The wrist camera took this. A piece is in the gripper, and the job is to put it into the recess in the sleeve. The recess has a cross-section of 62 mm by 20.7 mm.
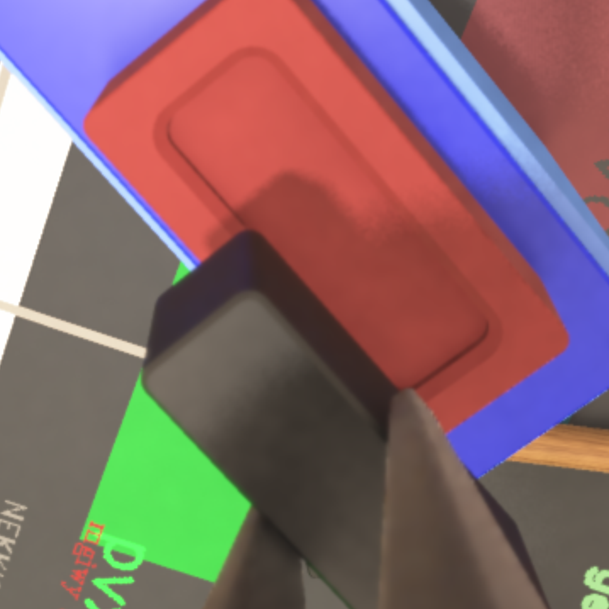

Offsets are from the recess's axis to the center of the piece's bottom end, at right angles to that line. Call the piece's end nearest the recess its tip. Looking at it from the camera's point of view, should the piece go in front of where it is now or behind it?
front
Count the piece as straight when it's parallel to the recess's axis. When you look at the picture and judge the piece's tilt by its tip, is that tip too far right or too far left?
The tip is too far left.
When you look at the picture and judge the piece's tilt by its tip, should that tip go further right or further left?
The tip should go further right.
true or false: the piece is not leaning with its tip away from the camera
false
